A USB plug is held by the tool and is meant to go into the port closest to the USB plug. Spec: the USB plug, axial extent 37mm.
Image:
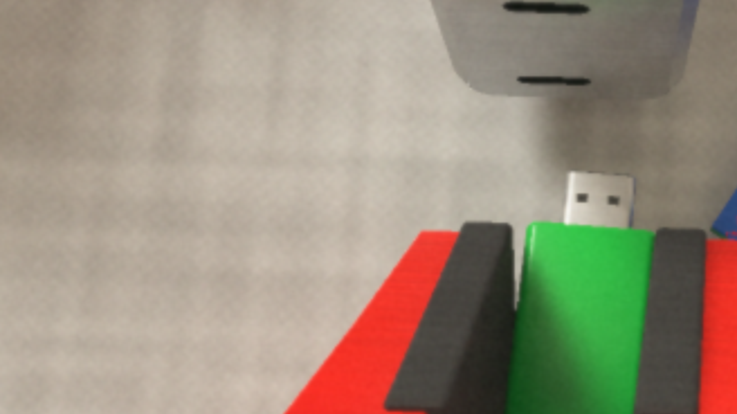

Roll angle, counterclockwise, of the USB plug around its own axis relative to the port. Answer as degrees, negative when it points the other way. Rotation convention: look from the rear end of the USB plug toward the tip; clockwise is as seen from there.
5
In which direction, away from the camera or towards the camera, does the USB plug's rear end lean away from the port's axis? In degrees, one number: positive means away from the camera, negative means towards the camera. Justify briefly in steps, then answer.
If it were straight, the USB plug would be seen about 76° from end-on
It's seen about 76° from end-on
Its rear end leans 76 - 76 = 0°
Final answer: 0
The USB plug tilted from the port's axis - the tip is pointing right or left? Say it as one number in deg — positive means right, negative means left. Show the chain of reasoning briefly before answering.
Tip at (601, 174)
20 mm back along its center line: (583, 344)
If it were straight, that would be at (597, 345)
The difference has a component of 14.8 px left
At about 8.86 px/mm, that's 14.8 / 8.86 = 1.7 mm
Its rear end leans asin(1.7 / 20) = 5° that way, so its tip points right
Final answer: 5
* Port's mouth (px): (553, 80)
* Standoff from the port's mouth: 11.2 mm
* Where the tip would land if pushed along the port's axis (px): (603, 83)
